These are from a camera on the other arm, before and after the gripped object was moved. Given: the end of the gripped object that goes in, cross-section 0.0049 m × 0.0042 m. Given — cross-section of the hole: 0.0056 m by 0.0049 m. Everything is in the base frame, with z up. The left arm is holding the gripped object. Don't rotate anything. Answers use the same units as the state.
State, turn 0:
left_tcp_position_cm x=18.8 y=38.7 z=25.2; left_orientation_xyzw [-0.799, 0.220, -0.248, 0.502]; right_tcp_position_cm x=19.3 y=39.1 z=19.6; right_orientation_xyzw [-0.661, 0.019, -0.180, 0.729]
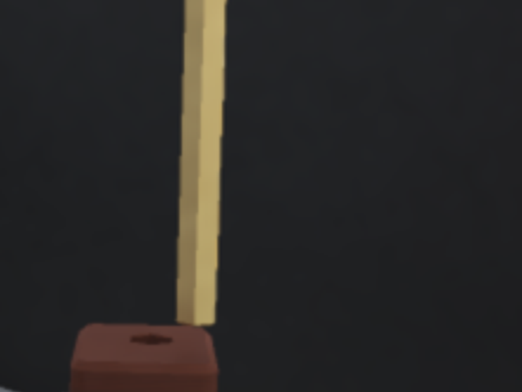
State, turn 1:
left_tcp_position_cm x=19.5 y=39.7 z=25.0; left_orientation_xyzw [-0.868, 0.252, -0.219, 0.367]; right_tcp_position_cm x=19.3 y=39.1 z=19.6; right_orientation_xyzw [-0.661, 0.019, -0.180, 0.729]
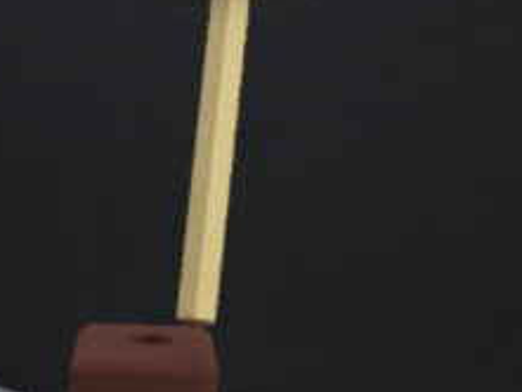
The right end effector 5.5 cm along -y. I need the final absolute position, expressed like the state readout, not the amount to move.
x=19.3 y=33.6 z=19.6
